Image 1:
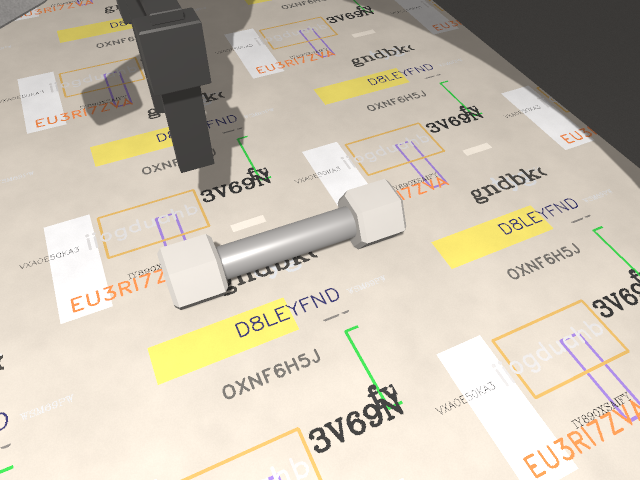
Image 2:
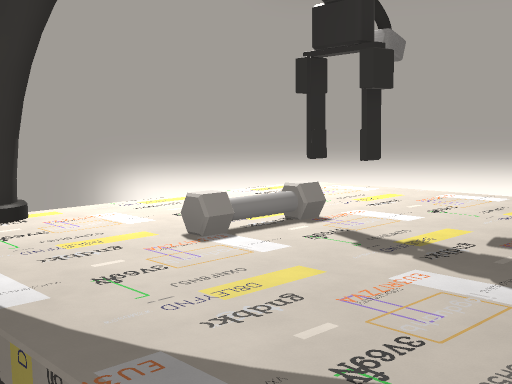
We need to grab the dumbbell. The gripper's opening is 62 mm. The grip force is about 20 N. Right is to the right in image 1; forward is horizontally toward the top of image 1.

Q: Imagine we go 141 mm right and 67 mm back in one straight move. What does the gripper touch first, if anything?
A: Nothing
